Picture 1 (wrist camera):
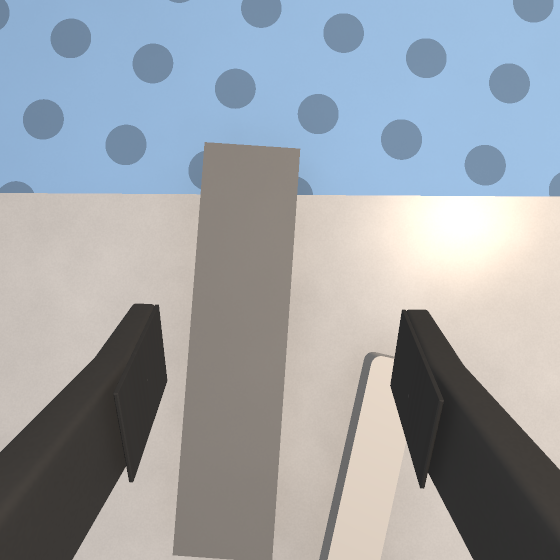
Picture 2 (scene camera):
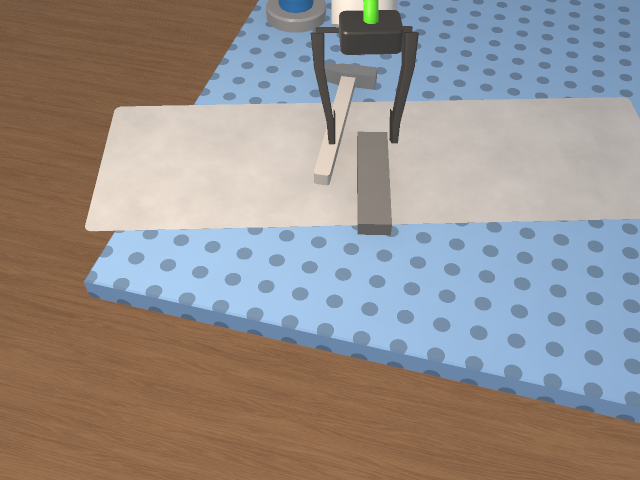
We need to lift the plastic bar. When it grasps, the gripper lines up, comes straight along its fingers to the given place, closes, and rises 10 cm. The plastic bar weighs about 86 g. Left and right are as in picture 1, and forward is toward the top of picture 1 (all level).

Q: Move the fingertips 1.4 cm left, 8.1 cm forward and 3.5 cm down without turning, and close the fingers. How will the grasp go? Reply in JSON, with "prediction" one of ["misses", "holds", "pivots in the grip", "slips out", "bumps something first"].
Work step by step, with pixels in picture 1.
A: Open fingertips: [149, 95] and [326, 99]
Their height above the table: 3.7 cm
Way in: clear.
Between the pads: nothing. They close 2.7 cm to the side of it.
Answer: {"prediction": "misses"}

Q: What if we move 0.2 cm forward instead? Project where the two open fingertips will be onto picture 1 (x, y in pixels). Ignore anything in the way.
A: [163, 336] and [395, 341]

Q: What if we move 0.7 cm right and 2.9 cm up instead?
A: [163, 357] and [466, 364]
